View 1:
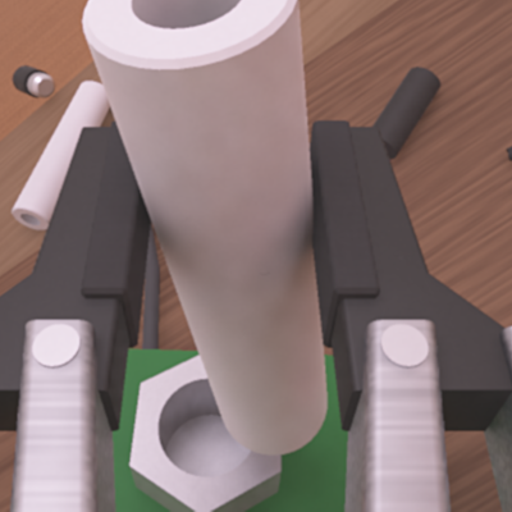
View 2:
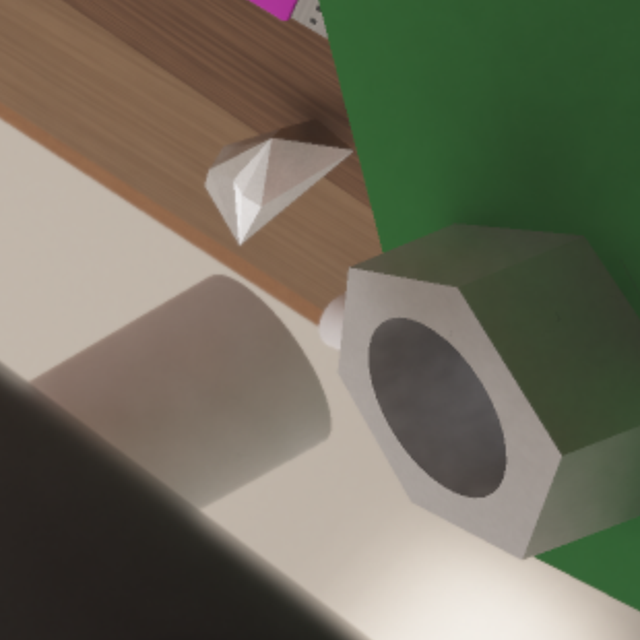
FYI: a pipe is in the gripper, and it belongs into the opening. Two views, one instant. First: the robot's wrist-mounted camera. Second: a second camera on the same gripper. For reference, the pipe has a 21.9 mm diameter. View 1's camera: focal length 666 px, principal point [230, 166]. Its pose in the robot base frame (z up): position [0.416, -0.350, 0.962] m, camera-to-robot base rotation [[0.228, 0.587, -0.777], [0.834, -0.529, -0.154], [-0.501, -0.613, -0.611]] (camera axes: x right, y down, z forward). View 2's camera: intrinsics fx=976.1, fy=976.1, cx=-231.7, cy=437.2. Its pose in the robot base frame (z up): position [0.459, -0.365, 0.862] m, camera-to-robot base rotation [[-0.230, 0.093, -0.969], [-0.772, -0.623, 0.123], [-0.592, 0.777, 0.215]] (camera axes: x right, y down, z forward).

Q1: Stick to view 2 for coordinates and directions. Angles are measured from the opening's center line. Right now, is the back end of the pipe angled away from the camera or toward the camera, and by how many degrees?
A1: Away from the camera, 2 degrees

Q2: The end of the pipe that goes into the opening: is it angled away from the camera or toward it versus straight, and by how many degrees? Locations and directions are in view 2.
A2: Toward the camera, 2°

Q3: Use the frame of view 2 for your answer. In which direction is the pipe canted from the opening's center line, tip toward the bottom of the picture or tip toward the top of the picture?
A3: Up

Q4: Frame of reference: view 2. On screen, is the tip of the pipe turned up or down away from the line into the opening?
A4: up

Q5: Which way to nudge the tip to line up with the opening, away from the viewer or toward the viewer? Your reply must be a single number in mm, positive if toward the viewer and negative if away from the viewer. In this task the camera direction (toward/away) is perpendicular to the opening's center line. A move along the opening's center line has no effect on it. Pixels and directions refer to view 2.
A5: -7

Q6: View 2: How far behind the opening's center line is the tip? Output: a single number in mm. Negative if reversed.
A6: -7

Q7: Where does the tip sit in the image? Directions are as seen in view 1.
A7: [273, 400]

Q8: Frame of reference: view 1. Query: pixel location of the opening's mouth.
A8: [207, 425]

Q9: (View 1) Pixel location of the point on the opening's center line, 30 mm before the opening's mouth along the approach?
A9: [203, 360]

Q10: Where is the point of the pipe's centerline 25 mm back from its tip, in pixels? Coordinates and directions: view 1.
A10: [260, 340]

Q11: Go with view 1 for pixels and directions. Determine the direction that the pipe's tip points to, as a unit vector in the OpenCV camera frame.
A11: [0.14, 0.68, 0.72]

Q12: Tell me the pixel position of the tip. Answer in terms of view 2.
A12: [262, 359]

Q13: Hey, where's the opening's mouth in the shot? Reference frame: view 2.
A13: [431, 407]

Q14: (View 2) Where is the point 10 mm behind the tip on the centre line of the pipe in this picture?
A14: [181, 405]

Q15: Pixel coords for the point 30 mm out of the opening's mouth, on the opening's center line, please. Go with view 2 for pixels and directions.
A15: [180, 507]

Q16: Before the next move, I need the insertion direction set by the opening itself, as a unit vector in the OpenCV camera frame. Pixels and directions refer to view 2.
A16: [0.92, -0.39, -0.10]

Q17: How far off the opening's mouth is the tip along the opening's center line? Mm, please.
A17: 17 mm

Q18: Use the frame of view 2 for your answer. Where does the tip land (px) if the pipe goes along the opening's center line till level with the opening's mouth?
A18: [412, 298]

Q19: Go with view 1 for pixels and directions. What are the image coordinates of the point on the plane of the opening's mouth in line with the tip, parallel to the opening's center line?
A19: [269, 433]

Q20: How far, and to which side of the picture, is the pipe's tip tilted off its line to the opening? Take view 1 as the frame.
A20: 8° to the right

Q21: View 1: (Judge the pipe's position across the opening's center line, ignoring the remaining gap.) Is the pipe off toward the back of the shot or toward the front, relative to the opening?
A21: Toward the front

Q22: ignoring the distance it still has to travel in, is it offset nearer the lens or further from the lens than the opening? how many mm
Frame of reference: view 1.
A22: nearer the lens, 2 mm
